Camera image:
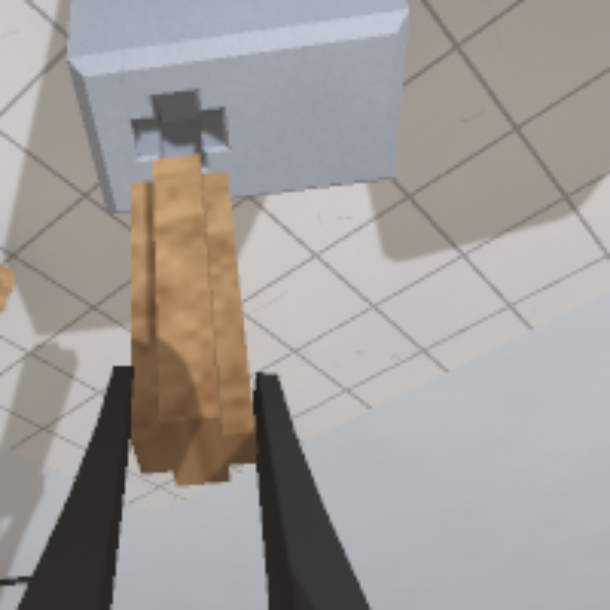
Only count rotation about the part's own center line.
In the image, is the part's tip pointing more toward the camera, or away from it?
Away
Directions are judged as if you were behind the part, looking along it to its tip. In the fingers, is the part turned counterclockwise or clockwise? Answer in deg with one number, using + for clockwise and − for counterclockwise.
-10
